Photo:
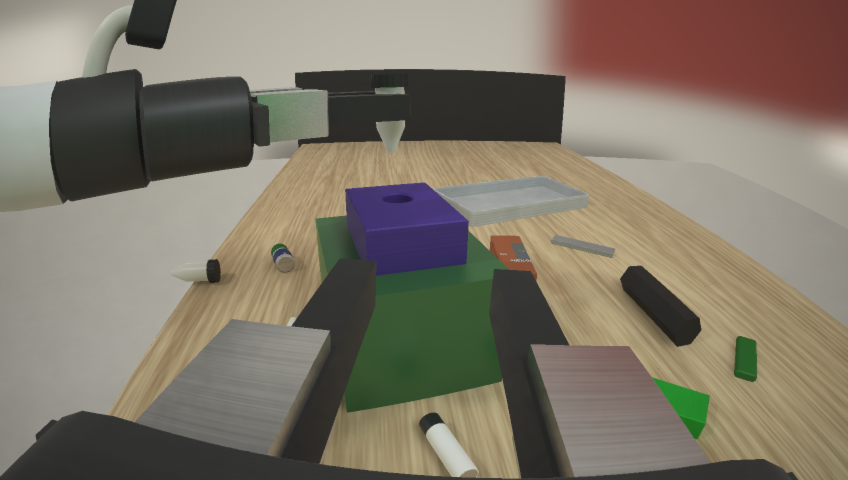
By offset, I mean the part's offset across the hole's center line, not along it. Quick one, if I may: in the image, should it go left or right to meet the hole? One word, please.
right
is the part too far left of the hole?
yes
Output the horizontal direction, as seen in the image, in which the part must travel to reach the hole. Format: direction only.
right
